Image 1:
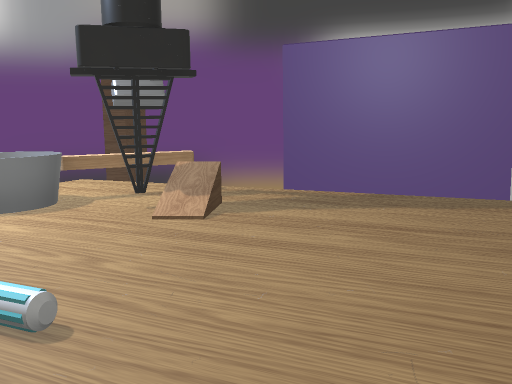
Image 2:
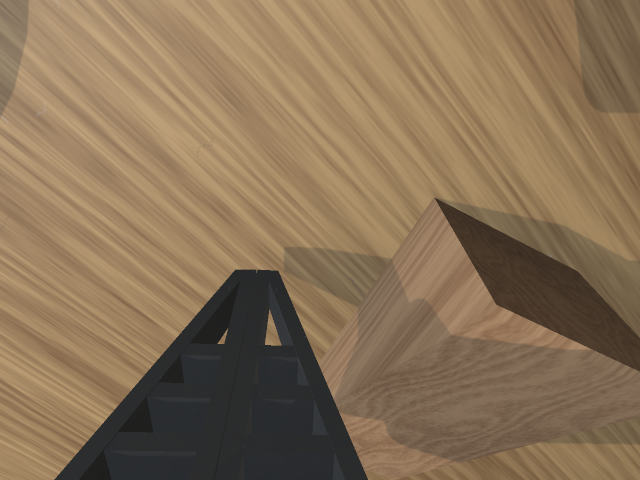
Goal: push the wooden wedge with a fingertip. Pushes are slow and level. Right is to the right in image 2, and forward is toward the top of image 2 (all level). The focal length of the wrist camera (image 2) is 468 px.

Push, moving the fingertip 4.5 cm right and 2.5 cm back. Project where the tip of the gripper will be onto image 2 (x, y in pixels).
(448, 365)

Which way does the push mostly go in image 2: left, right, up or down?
right

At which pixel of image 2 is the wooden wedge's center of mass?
(449, 364)

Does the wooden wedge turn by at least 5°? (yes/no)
no
